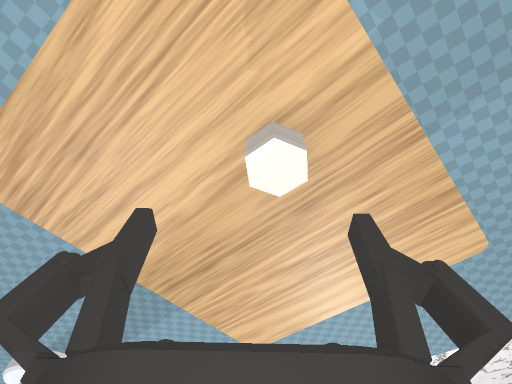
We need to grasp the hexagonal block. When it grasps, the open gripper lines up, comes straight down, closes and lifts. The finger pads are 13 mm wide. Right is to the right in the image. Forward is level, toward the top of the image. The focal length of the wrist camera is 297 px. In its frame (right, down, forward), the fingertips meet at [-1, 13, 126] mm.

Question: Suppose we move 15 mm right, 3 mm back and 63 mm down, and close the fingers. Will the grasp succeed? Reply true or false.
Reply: true
